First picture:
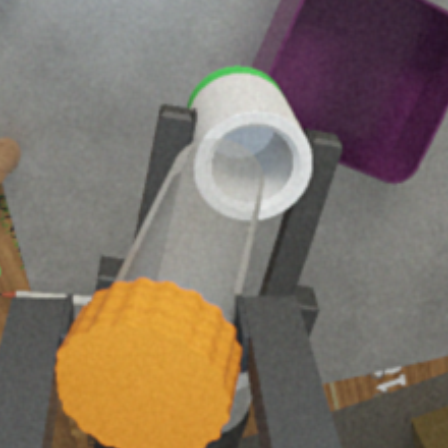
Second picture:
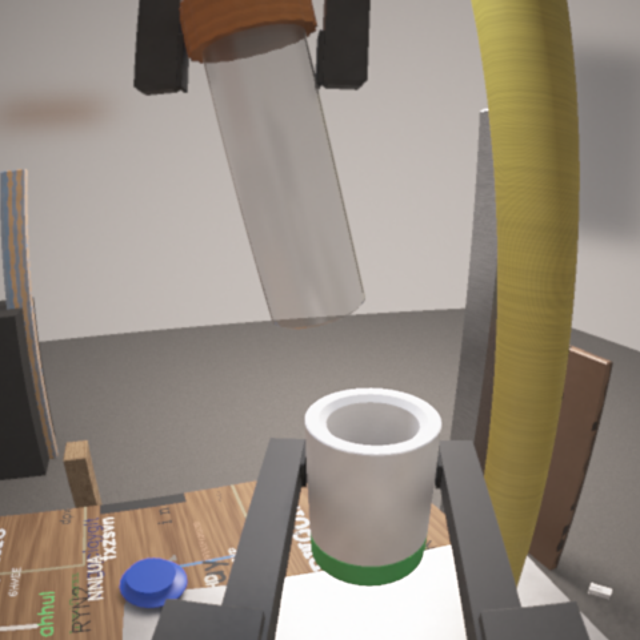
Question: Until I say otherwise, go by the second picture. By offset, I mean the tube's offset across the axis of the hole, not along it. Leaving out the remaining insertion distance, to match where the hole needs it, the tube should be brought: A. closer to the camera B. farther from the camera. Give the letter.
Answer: A
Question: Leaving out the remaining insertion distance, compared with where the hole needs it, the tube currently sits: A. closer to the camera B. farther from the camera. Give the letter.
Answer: B
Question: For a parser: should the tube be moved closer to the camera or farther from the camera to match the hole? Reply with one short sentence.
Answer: It should be moved closer to the camera.
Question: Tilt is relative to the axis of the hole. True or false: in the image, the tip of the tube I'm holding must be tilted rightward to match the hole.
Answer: False
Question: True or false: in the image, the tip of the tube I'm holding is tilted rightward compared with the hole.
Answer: True
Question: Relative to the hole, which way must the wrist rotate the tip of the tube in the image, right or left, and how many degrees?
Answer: Left, 14 degrees
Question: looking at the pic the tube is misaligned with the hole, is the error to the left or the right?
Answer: to the left
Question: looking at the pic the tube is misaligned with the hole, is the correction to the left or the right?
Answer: to the right
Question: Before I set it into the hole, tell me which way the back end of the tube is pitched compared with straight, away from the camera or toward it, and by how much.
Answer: Toward the camera by 4°
